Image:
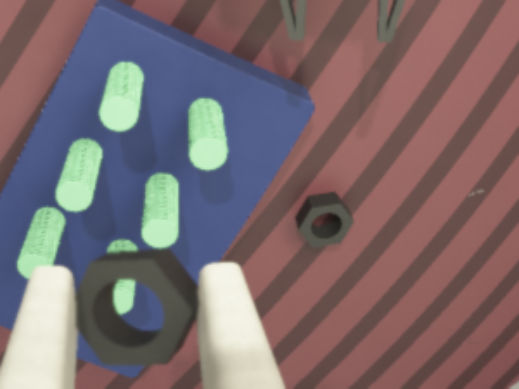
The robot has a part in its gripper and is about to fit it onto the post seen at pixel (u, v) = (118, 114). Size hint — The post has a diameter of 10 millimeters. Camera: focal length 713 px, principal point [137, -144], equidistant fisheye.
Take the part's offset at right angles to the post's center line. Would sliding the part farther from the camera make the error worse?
No
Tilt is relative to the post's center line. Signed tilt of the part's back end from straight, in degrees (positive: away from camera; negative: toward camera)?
-20.5°
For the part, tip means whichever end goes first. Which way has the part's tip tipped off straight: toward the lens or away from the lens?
Away from the lens, by 20.5°.
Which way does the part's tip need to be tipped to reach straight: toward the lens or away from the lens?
Toward the lens, by 20.5°.
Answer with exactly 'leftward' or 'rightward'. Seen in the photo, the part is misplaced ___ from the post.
rightward
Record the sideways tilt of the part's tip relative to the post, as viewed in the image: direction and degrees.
Right, 18.3°
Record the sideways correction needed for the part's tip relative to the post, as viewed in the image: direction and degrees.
Left, 18.3°
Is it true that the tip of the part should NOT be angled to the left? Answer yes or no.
no
